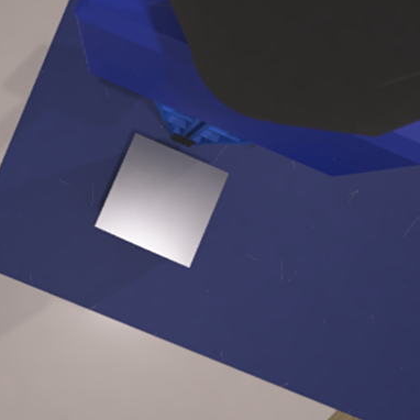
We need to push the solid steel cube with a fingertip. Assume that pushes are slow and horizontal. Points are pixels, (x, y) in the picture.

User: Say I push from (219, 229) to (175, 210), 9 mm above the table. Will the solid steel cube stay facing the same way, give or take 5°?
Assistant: Yes
